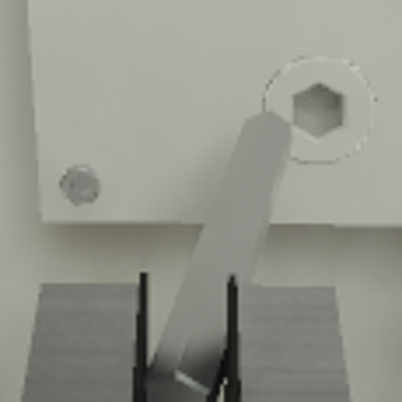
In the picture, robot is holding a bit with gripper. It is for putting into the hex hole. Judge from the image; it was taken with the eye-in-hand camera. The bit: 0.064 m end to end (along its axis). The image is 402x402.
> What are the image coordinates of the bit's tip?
(268, 134)
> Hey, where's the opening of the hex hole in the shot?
(318, 112)
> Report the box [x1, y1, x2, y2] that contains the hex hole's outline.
[293, 86, 344, 138]
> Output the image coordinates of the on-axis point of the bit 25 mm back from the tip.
(240, 215)
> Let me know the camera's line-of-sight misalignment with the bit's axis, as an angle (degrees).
20.6
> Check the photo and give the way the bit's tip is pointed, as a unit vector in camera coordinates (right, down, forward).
[0.16, -0.48, 0.86]
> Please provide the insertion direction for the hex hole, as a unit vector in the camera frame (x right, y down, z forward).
[0.05, -0.50, 0.87]
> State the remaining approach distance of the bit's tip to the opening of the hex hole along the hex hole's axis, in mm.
9 mm
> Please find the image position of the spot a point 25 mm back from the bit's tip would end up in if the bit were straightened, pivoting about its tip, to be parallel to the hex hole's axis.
(268, 219)
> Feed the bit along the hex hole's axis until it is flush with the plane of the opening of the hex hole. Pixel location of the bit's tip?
(268, 109)
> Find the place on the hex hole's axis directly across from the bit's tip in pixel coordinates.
(321, 137)
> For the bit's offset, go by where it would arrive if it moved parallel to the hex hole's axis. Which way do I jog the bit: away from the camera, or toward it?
away
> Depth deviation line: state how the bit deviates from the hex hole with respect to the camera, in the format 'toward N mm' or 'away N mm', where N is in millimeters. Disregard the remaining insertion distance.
toward 1 mm
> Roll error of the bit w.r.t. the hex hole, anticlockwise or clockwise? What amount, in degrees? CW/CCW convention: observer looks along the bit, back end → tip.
1.3° clockwise
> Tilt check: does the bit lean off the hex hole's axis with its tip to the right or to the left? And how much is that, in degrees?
6.6° right
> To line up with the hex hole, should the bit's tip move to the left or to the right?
right
